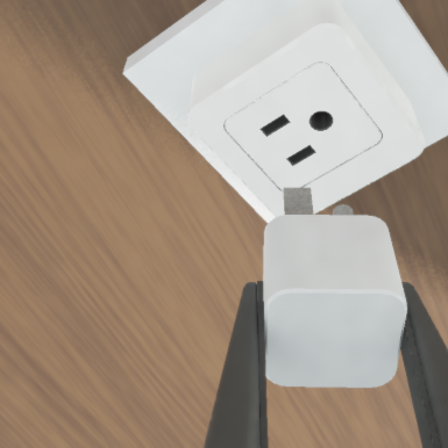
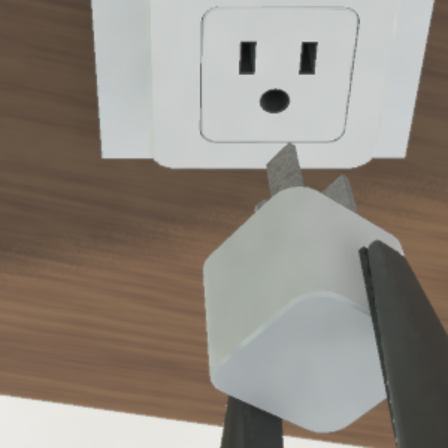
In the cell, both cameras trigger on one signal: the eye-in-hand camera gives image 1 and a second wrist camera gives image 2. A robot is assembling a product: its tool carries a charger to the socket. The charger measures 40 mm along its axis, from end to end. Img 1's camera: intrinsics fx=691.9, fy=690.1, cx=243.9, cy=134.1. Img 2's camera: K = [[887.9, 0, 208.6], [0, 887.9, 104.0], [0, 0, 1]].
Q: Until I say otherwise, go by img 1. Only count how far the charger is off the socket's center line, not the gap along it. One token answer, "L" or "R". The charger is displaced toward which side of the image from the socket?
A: R
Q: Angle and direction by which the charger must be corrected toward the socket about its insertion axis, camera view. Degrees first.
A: 37° counterclockwise
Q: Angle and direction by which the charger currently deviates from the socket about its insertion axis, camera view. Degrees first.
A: 37° clockwise
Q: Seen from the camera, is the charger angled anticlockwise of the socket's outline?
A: No
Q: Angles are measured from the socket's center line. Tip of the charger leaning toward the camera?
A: No
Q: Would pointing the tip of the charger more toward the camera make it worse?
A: No
